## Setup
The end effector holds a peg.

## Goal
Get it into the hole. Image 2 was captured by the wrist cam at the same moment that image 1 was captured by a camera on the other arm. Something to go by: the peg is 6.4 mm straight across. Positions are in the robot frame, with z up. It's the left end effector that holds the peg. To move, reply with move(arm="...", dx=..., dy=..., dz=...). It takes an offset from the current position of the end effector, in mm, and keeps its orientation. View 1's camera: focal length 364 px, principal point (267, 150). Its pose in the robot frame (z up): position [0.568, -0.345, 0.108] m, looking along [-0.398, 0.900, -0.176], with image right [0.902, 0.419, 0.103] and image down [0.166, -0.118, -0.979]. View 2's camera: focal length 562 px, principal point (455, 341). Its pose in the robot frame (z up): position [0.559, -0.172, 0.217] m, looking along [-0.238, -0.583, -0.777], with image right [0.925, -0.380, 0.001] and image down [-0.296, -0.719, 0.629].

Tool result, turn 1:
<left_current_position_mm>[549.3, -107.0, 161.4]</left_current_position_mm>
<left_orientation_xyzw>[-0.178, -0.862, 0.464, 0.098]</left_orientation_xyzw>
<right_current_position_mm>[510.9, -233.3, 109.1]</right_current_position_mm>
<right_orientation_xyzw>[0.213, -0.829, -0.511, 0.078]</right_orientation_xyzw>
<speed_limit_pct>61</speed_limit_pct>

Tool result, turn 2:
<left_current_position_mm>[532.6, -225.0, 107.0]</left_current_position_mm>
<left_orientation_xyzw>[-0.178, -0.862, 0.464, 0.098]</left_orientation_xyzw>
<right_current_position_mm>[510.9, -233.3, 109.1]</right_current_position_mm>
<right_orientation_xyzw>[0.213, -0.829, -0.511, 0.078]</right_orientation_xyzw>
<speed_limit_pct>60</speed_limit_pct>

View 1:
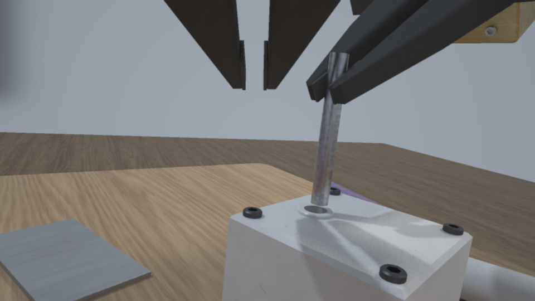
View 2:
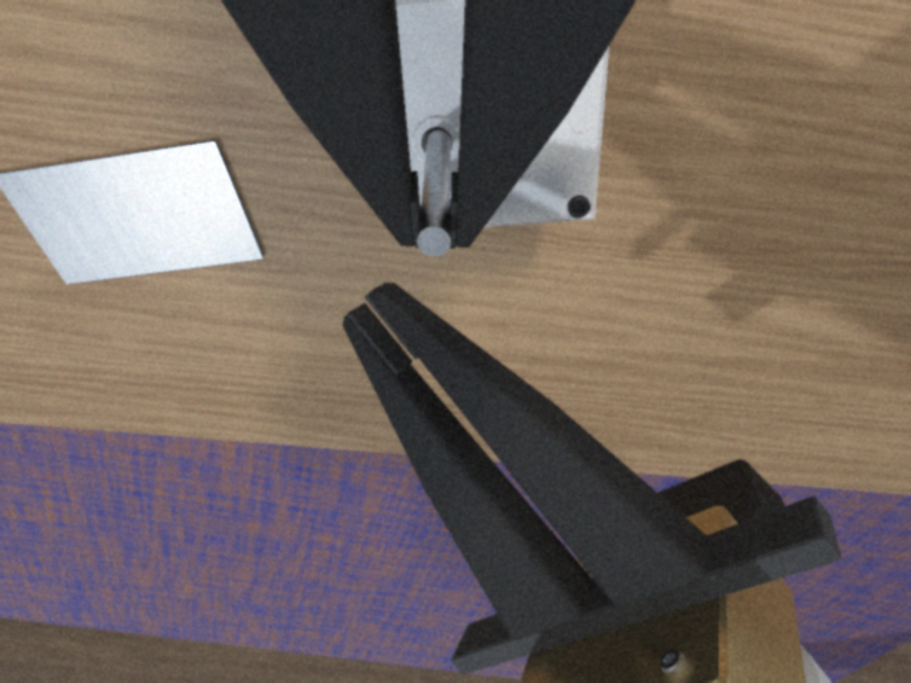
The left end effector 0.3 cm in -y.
move(arm="left", dx=0.0, dy=-3.0, dz=0.0)
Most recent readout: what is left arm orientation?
[-0.178, -0.862, 0.464, 0.098]
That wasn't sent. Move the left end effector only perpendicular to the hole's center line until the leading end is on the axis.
move(arm="left", dx=-0.9, dy=-0.7, dz=0.0)
